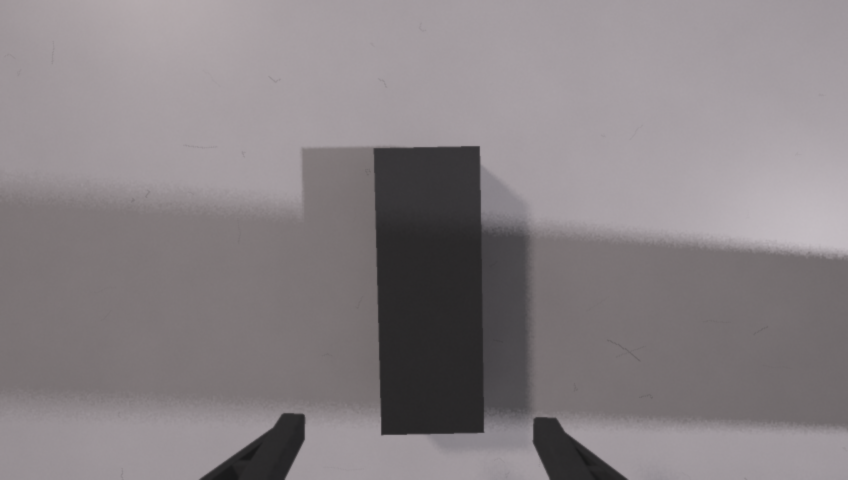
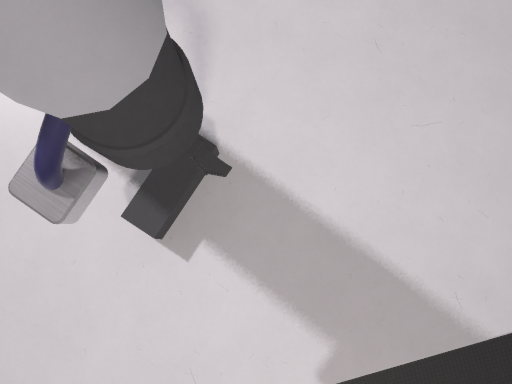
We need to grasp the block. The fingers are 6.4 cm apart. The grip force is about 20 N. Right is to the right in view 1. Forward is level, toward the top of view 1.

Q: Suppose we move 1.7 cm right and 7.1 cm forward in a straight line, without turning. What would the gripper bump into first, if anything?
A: Nothing
